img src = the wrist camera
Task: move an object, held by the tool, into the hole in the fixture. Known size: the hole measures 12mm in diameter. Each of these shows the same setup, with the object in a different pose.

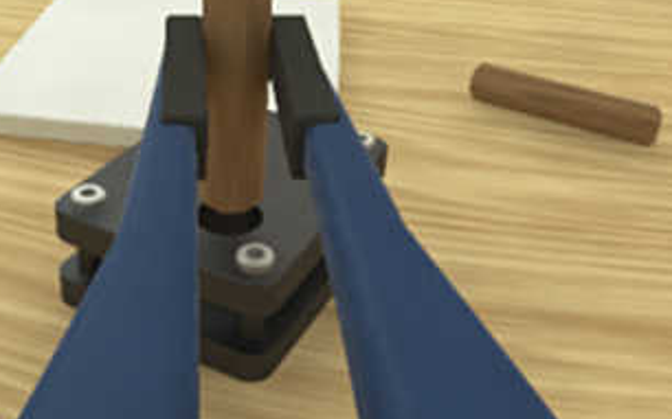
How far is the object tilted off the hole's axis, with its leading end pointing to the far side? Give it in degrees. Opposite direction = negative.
0
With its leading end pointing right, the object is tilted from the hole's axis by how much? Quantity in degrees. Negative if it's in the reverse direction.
0
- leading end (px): (231, 201)

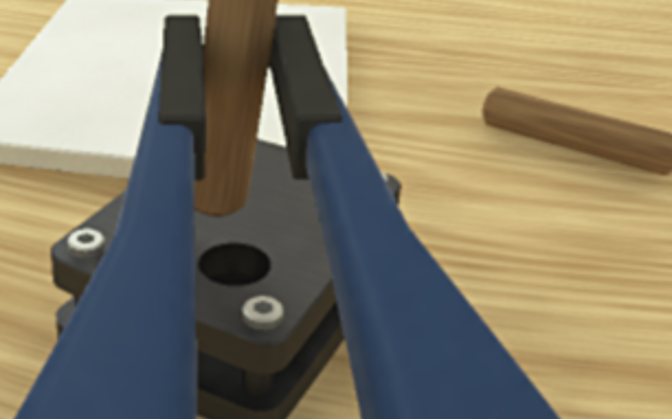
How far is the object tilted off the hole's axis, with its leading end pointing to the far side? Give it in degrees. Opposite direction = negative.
-4
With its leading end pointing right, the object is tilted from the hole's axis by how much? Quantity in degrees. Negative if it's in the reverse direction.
-6
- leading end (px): (213, 205)

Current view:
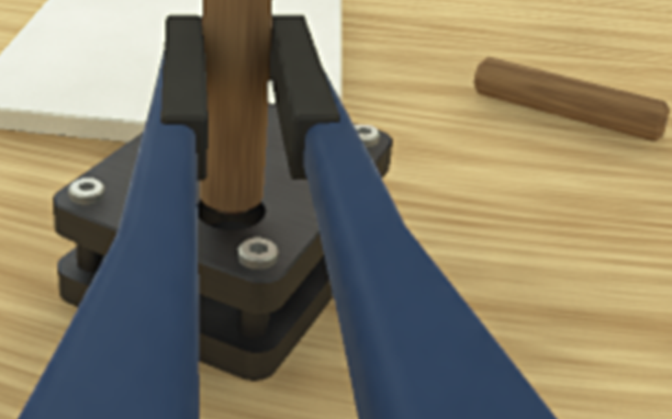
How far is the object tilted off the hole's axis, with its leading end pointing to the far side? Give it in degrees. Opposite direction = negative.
0
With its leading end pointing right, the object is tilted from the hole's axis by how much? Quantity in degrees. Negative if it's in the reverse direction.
0
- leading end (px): (231, 201)

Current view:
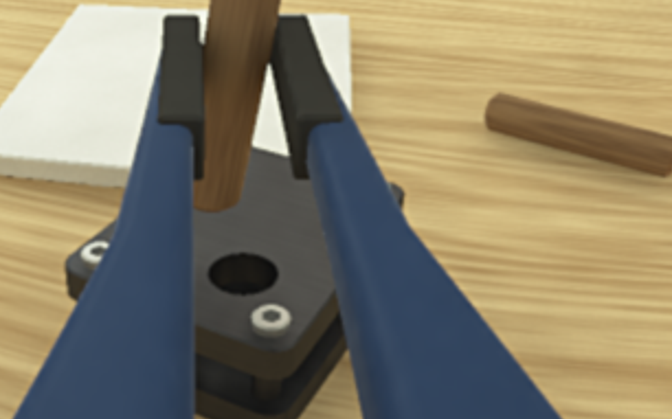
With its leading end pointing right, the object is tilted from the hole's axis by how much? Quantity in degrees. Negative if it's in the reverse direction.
-9
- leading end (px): (207, 200)
